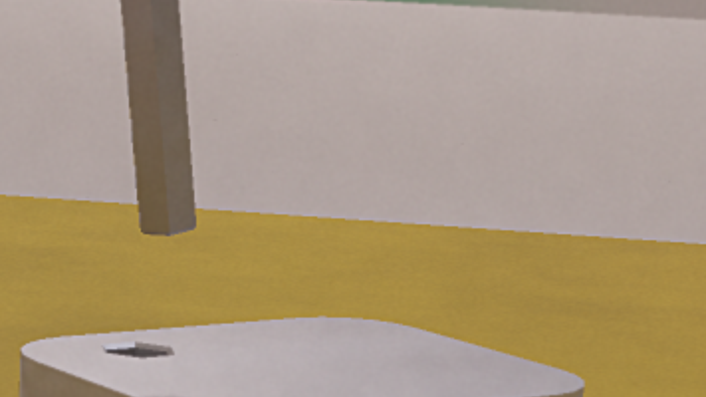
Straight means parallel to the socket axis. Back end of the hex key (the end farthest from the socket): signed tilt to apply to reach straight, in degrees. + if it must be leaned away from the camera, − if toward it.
7°
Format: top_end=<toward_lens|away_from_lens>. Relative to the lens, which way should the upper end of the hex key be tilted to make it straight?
top_end=away_from_lens
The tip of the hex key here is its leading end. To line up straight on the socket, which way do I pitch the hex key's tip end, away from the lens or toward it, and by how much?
Toward the lens, 7°
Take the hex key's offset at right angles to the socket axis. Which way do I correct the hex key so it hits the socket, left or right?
left
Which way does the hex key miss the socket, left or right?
right
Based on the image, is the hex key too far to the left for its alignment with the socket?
No
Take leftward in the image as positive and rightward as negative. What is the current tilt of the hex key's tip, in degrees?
-8°
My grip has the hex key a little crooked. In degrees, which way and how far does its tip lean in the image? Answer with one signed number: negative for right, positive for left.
-8°
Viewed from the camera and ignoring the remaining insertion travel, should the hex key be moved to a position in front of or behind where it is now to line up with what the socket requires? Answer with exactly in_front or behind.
behind
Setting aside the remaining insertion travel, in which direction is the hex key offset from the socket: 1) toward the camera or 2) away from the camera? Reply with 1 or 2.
1
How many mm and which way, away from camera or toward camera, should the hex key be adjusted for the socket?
3.5 mm away from the camera.
